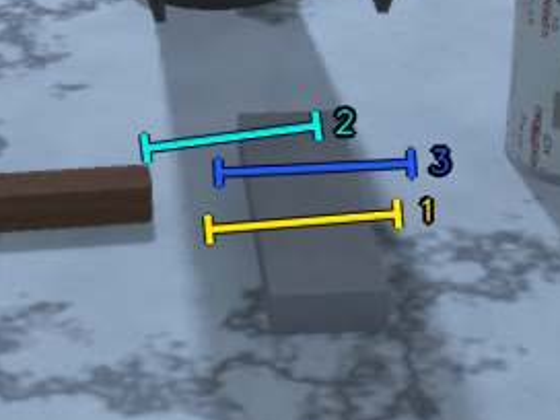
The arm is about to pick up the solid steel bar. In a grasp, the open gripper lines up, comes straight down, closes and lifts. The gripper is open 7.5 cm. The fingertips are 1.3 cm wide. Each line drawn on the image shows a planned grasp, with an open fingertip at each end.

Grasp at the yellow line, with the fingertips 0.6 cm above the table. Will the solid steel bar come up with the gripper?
Yes.
